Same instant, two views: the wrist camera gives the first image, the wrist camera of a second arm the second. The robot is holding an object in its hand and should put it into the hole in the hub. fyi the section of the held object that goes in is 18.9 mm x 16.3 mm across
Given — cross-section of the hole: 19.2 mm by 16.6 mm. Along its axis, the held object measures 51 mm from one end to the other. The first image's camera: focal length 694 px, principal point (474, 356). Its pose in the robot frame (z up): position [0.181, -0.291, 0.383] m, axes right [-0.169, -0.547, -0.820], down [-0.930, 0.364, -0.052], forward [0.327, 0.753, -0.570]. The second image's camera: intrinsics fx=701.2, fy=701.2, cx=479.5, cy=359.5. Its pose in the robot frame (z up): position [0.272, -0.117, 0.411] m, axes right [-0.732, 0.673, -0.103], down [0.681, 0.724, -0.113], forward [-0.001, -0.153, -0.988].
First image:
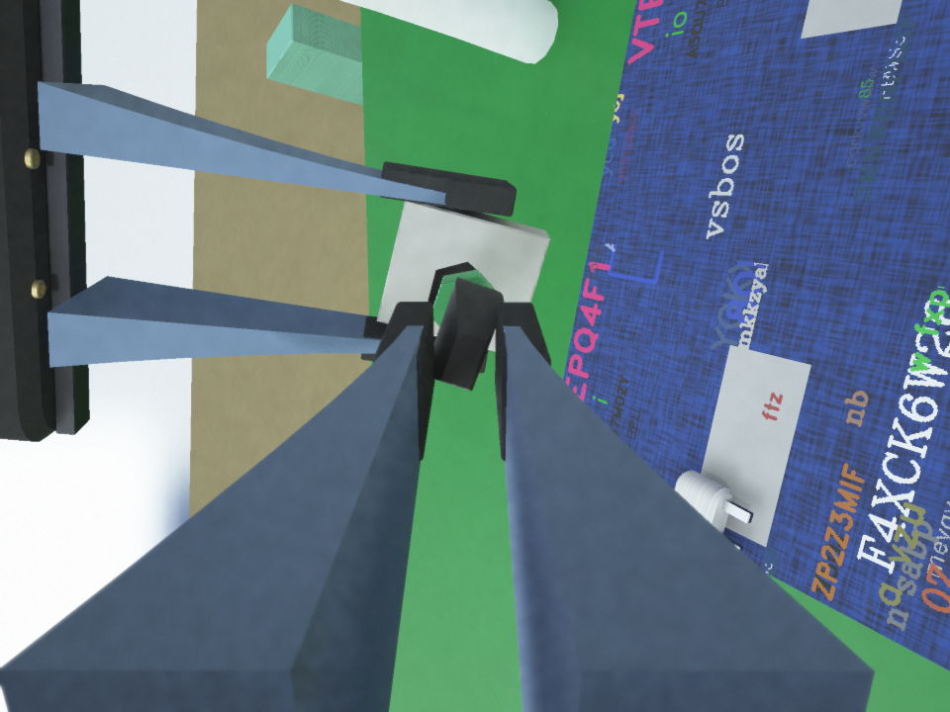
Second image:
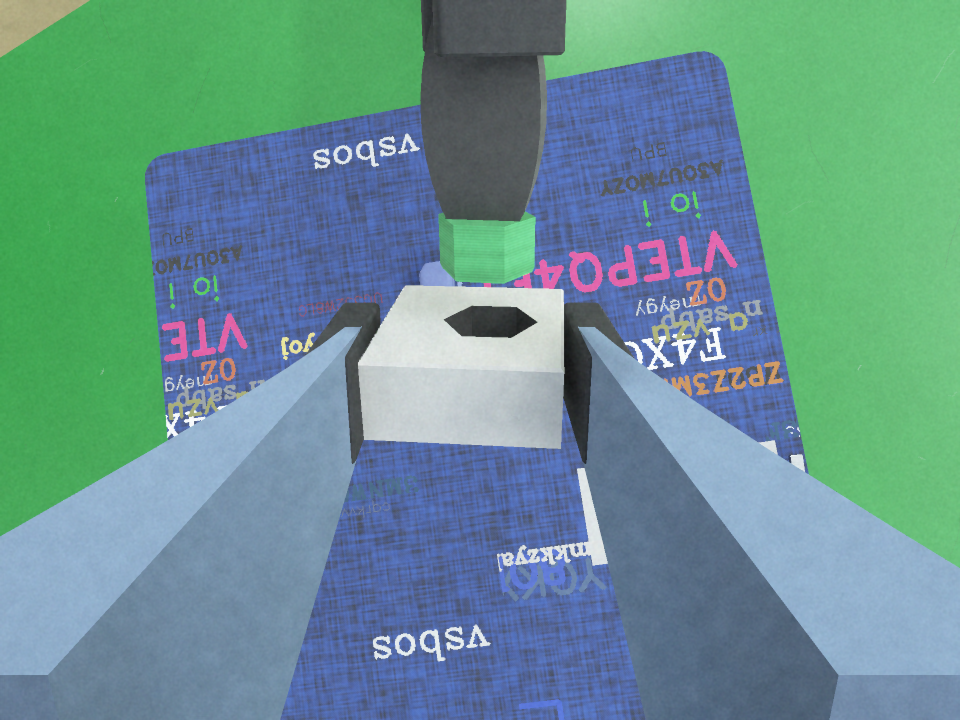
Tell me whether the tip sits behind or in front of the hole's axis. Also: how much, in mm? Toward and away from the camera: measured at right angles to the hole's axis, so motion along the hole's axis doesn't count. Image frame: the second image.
behind, 2.0 mm

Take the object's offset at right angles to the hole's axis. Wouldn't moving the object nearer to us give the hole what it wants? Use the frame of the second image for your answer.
Yes
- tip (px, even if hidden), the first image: (466, 300)

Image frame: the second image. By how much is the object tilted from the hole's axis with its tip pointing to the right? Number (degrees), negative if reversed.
0

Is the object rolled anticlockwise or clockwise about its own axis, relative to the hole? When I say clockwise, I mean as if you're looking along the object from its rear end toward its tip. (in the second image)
clockwise

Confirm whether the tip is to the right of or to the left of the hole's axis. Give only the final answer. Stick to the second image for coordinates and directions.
left
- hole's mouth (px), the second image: (490, 320)
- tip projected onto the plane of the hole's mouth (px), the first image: (466, 292)
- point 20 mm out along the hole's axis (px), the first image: (457, 310)
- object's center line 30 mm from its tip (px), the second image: (485, 110)
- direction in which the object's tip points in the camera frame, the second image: [0.01, 0.91, 0.42]
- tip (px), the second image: (486, 270)
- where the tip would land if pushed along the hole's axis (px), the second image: (487, 317)
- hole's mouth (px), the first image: (459, 293)
